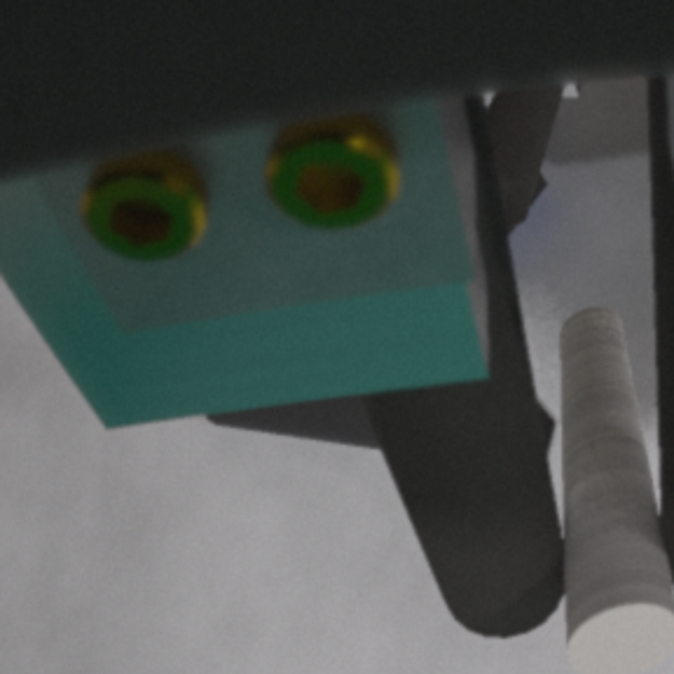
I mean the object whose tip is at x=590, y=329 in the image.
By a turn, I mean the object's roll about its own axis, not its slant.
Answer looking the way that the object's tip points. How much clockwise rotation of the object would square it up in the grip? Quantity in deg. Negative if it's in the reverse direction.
17

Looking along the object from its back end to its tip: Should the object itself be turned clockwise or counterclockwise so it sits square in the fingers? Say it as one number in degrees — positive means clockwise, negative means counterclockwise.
17

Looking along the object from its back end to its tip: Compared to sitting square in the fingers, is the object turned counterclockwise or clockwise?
Counterclockwise

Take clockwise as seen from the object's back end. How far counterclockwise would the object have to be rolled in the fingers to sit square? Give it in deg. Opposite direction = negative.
-17
